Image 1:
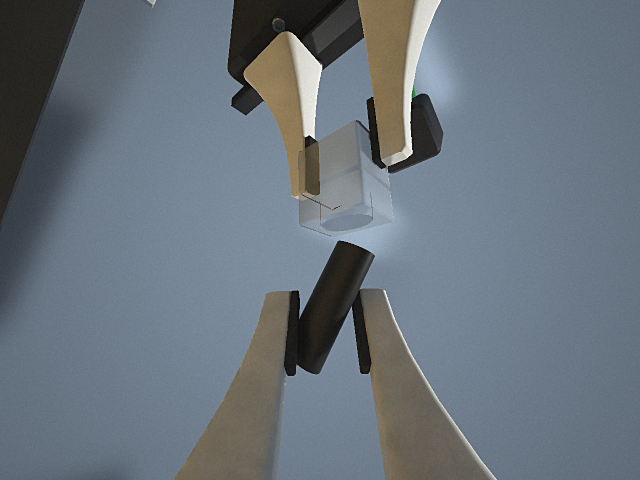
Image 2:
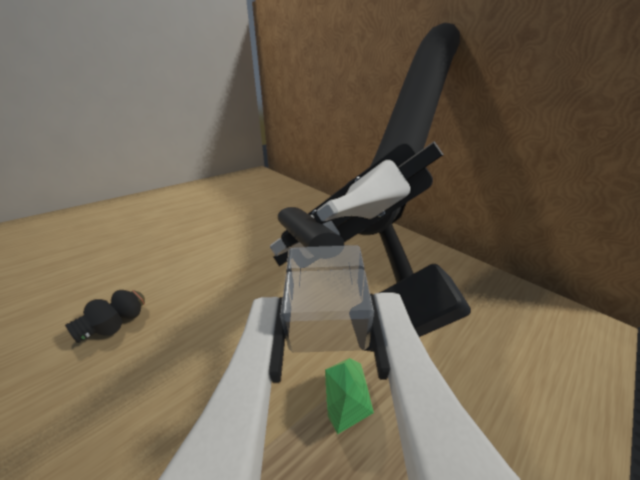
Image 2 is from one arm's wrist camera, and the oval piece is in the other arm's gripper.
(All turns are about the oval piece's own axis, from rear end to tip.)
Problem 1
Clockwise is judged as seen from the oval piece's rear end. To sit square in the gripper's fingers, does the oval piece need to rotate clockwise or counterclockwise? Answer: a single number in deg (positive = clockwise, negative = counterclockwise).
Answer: -27

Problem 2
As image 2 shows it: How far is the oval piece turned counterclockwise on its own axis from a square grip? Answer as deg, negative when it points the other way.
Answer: 27

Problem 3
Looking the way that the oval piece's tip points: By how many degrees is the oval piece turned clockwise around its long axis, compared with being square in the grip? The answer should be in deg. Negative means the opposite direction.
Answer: 27

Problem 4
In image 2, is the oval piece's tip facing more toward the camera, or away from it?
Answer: Toward

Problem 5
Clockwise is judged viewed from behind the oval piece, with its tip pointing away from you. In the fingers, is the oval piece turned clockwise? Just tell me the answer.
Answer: Yes
